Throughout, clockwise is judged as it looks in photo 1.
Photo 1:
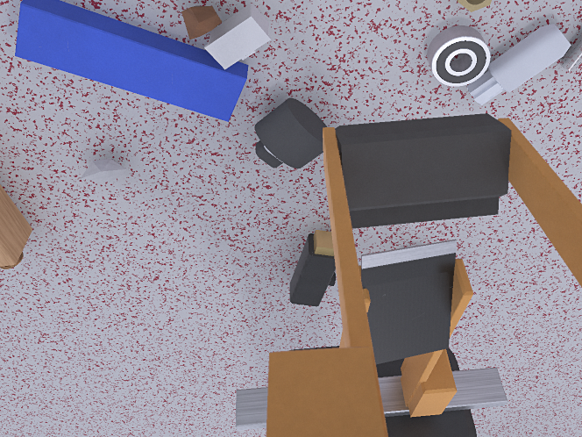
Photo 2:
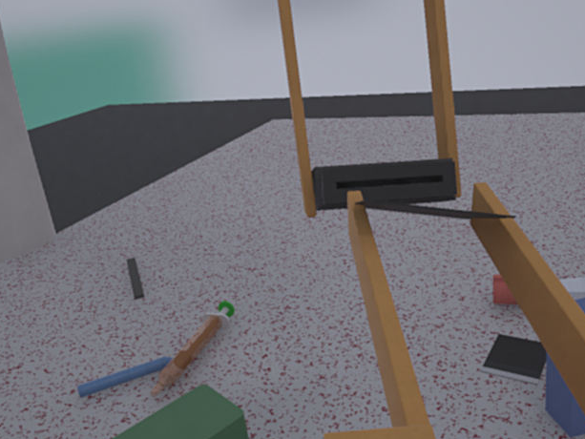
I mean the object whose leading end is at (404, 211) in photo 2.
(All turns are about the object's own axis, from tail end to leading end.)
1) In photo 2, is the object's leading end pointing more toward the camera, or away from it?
away

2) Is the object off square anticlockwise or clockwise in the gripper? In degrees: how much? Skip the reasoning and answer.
10° anticlockwise
